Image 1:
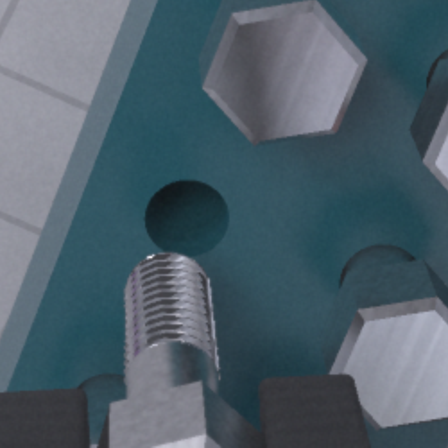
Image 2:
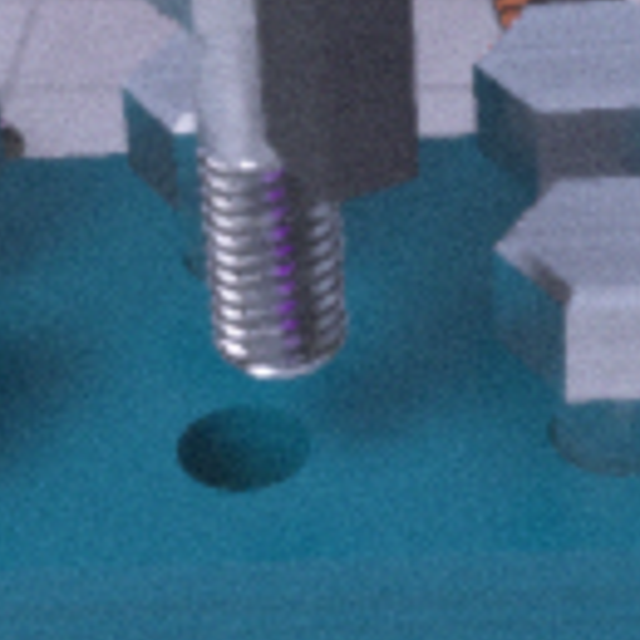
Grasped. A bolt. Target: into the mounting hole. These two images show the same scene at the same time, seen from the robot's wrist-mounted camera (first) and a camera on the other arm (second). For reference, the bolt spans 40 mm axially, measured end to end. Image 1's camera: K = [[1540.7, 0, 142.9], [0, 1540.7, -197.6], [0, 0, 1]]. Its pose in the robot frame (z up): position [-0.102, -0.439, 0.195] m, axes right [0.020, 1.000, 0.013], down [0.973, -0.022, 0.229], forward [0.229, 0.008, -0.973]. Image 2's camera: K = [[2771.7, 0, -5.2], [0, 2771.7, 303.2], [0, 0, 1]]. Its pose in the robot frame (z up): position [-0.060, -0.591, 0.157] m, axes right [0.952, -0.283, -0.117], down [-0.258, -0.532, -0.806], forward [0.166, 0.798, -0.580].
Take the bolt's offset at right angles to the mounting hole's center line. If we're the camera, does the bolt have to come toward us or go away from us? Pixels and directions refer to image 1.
toward us
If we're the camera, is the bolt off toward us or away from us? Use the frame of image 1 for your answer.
away from us
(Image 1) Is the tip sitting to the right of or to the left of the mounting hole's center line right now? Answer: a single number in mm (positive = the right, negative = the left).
-2.9
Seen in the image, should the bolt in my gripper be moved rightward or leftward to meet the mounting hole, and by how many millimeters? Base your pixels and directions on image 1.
Rightward, 2.9 mm
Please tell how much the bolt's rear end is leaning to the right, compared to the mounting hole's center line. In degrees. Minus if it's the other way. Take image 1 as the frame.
0.0
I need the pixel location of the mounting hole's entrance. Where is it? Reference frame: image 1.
(186, 218)
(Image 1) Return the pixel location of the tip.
(167, 288)
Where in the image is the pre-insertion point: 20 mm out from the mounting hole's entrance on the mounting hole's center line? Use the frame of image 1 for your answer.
(194, 308)
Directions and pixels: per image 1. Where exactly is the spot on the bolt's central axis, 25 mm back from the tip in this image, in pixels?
(174, 422)
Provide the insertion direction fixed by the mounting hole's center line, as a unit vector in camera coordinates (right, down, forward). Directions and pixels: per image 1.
[-0.01, -0.23, 0.97]
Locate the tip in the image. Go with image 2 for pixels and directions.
(280, 340)
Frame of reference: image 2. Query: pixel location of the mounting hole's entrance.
(243, 447)
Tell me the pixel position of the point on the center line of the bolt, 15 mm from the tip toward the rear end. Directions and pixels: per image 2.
(268, 169)
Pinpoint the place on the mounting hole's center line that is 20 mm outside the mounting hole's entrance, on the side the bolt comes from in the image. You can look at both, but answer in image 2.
(225, 232)
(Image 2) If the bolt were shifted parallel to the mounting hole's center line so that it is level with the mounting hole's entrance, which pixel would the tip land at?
(289, 459)
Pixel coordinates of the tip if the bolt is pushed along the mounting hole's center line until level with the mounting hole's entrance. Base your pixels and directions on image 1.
(164, 238)
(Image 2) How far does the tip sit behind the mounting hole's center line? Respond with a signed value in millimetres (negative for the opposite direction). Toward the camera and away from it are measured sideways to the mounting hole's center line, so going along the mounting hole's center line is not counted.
-1.8
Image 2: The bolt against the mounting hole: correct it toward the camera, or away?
away
